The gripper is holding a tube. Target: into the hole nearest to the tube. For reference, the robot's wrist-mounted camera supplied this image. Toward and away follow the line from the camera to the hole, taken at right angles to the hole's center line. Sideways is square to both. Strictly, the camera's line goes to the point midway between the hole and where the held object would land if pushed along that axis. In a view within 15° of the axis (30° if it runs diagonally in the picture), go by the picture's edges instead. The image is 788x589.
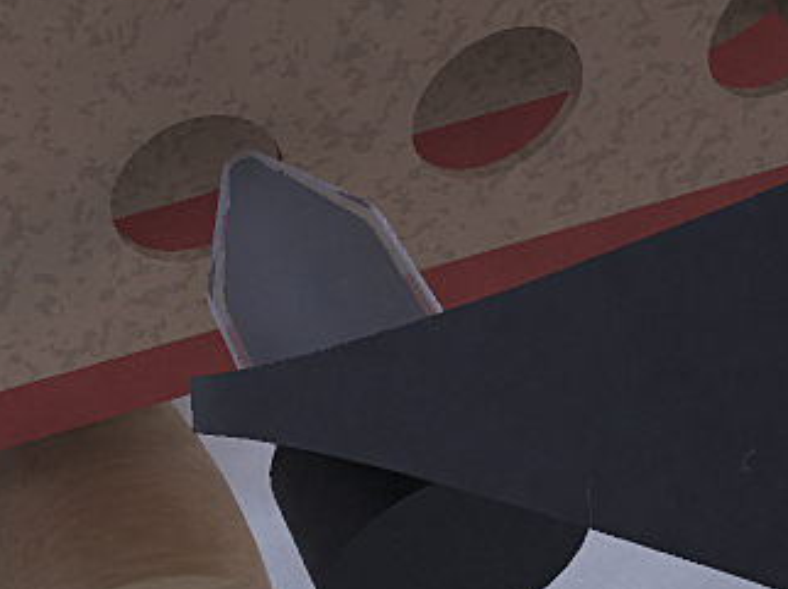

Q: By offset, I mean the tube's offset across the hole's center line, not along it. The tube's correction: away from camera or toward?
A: Away from the camera.
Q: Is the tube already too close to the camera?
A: Yes
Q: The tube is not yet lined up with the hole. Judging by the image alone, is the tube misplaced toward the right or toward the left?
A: Toward the right
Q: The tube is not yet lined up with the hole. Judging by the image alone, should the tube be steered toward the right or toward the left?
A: Toward the left
